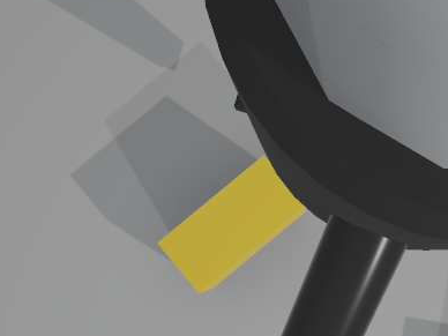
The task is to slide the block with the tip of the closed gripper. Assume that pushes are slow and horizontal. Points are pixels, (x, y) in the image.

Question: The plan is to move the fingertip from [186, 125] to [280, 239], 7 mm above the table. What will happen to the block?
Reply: It slides, and turns clockwise by about 60° (seen from above).
